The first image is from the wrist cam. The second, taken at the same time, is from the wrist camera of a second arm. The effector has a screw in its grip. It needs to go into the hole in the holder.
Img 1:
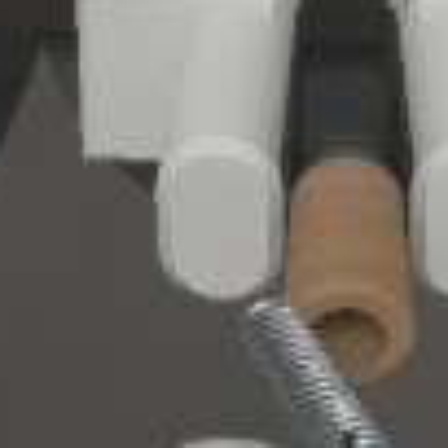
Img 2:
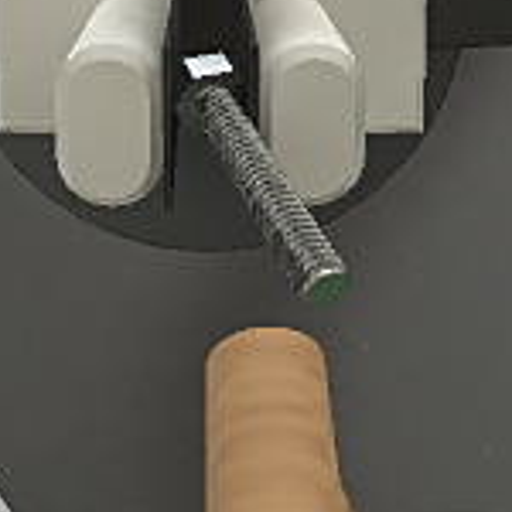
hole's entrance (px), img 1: [347, 339]
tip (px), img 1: [270, 325]
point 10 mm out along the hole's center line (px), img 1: [348, 432]
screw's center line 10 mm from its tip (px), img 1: [323, 413]
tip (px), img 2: [327, 290]
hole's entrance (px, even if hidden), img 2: [265, 361]
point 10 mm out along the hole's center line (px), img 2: [259, 269]
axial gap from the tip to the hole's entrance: 3.7 mm
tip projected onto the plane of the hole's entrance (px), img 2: [332, 326]
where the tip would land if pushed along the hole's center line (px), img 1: [273, 293]
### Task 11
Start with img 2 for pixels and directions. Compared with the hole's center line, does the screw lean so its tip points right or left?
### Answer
right
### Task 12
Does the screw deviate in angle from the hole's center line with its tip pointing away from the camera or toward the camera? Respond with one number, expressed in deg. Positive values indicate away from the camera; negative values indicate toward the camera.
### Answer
5
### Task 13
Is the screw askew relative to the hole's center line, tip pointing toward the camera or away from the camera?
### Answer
away
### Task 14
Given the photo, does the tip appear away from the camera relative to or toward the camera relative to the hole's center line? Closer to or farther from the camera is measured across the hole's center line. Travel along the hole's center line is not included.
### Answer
toward
